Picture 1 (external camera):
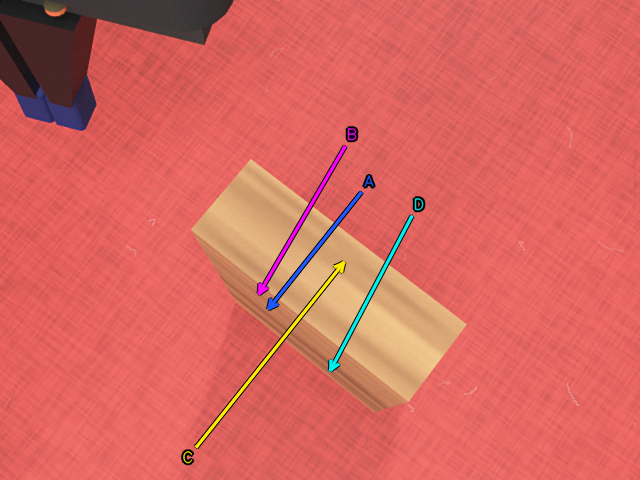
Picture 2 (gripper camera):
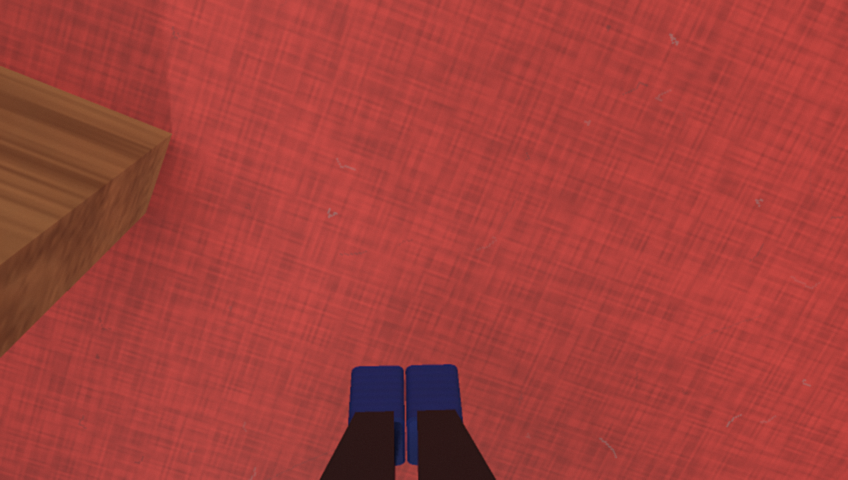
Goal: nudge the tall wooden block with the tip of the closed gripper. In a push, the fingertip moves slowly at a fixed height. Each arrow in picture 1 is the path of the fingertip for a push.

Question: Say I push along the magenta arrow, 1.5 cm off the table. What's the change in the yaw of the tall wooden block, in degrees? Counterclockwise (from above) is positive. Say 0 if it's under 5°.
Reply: 28
